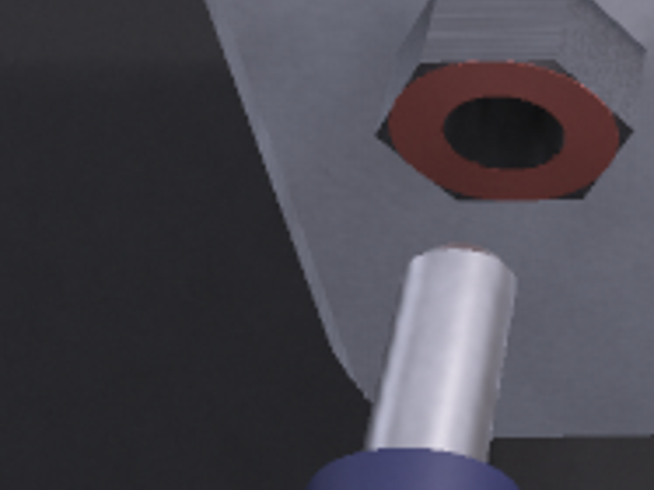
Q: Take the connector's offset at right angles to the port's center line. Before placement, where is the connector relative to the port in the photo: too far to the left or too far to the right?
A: It's too far to the left.

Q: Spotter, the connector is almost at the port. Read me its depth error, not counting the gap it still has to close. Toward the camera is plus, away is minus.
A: -1.9 mm

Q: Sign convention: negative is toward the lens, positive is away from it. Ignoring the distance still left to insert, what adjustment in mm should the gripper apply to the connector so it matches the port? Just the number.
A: -1.9
